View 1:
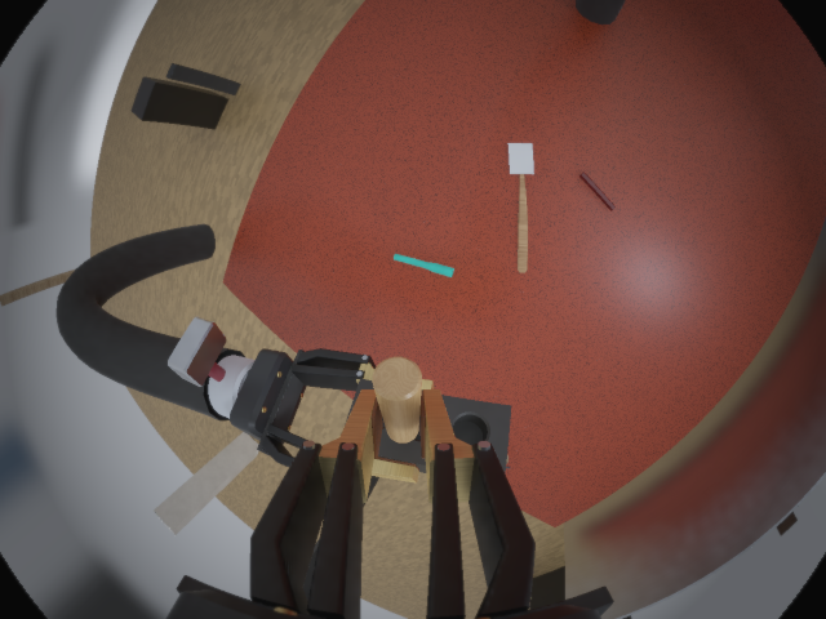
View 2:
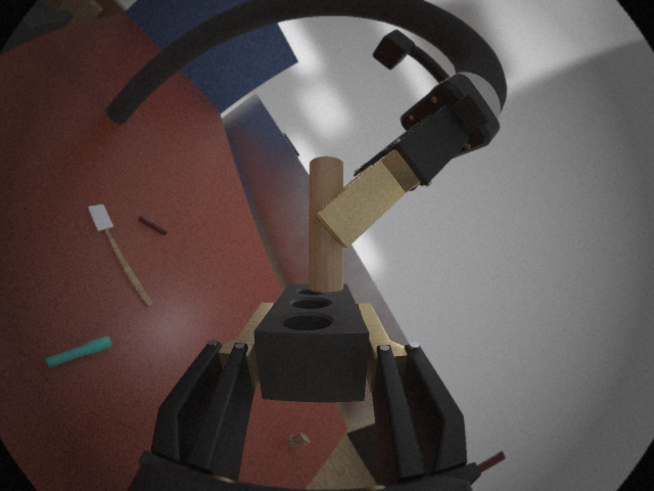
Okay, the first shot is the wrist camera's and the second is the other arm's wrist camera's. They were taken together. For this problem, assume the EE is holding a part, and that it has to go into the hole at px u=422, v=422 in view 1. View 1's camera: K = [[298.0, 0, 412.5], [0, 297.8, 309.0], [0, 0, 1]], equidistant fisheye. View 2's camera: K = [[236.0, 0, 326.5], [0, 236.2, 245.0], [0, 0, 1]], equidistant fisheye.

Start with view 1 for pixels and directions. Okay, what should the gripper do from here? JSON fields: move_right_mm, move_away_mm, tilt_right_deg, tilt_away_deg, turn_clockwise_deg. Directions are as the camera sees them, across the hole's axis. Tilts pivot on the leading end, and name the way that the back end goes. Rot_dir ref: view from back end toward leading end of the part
{"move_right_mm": 13.1, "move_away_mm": 7.7, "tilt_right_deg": 0, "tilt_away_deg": 0, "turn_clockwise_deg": 0}
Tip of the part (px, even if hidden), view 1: (402, 428)
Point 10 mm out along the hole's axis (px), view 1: (422, 418)
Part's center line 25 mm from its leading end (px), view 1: (401, 417)
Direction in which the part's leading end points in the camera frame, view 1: [0.00, 0.62, 0.78]
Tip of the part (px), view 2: (326, 290)
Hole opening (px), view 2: (310, 302)
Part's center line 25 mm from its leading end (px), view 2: (326, 249)
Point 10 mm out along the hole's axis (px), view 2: (310, 288)
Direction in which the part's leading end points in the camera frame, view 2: [0.00, 1.00, 0.04]
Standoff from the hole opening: 11.2 mm
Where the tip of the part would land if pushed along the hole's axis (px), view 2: (326, 307)
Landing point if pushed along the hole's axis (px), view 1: (403, 432)
